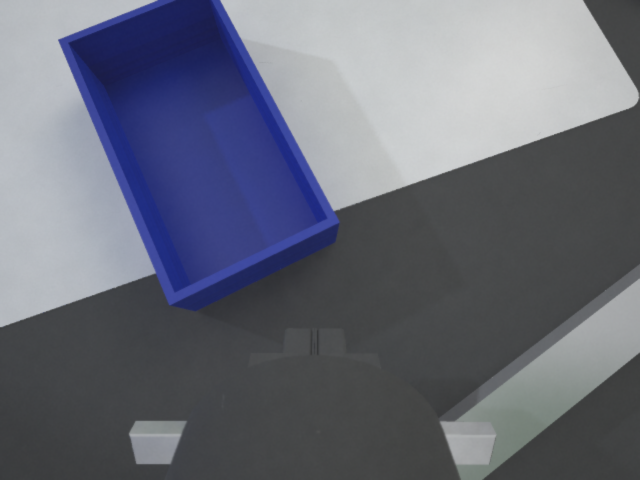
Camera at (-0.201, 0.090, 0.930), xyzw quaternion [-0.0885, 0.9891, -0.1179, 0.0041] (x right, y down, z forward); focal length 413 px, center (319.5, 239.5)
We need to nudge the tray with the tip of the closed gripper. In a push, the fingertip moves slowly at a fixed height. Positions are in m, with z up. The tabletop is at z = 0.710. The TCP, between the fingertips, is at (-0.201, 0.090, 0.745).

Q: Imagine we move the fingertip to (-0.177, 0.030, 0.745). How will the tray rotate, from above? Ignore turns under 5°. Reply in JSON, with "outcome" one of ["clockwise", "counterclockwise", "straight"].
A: {"outcome": "counterclockwise"}

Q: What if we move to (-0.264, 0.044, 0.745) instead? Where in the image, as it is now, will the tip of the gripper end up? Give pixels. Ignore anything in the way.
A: (469, 262)

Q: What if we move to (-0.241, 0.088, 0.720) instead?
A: (395, 349)
